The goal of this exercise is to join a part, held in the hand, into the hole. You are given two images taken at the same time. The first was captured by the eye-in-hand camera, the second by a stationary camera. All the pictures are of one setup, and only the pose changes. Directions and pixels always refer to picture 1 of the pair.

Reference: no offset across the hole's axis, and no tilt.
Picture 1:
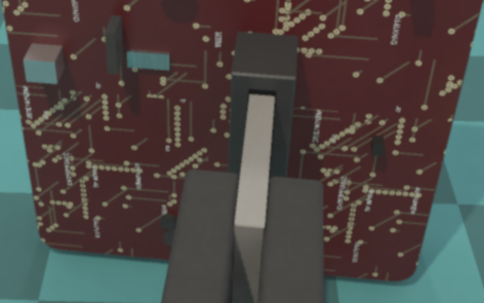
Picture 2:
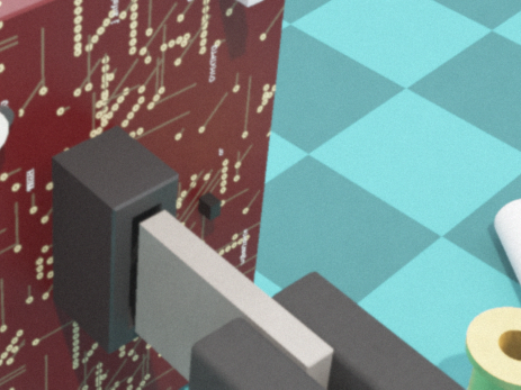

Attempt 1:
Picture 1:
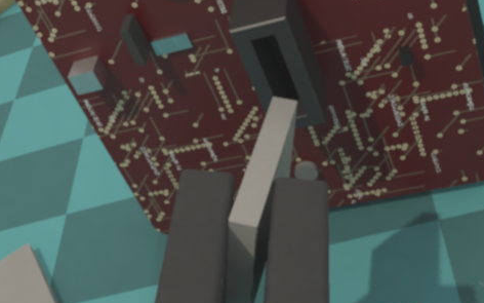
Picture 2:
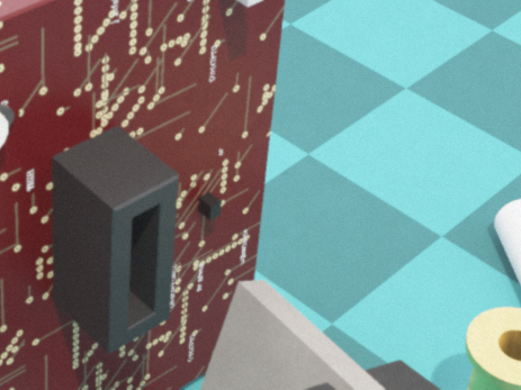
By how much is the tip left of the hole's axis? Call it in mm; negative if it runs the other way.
-1.3
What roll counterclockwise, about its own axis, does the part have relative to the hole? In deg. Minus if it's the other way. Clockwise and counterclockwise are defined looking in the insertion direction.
-22
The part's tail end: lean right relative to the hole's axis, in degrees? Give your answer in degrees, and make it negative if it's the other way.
-9
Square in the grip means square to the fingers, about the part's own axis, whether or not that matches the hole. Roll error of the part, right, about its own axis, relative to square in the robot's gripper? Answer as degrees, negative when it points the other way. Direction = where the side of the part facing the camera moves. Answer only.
0
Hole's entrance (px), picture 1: [279, 79]
